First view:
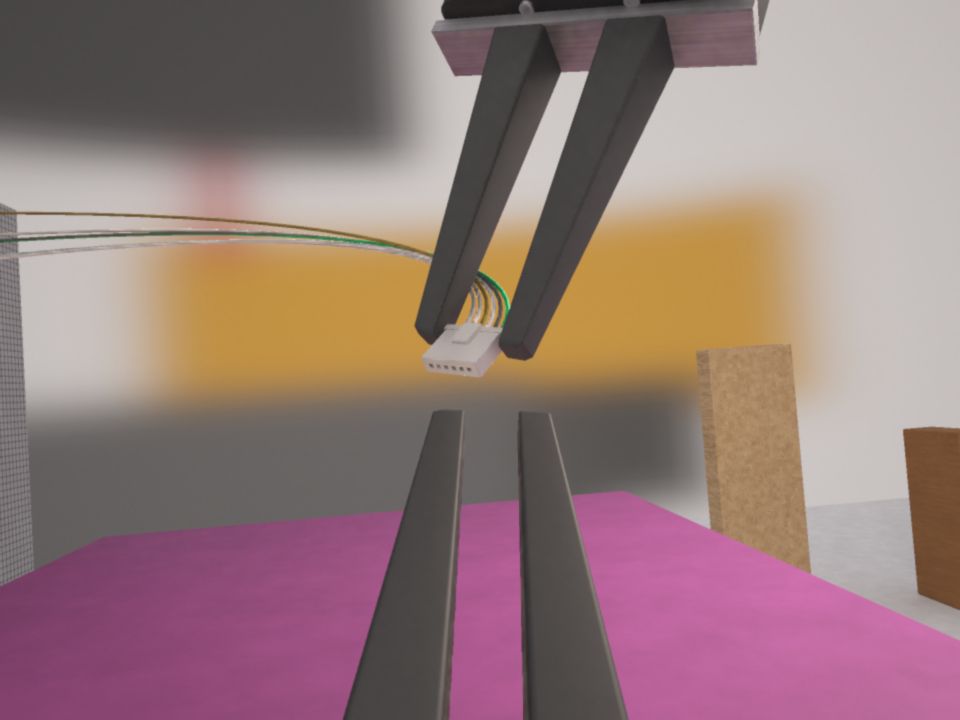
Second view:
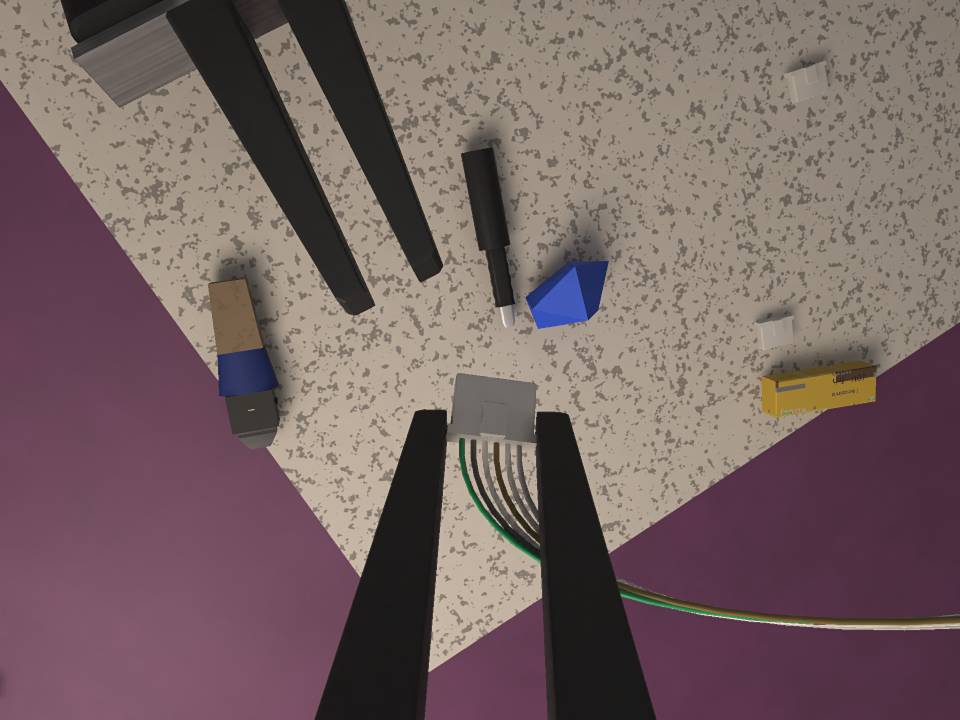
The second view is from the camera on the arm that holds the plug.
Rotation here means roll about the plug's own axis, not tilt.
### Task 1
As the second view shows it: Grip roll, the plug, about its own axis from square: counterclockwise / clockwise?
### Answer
clockwise
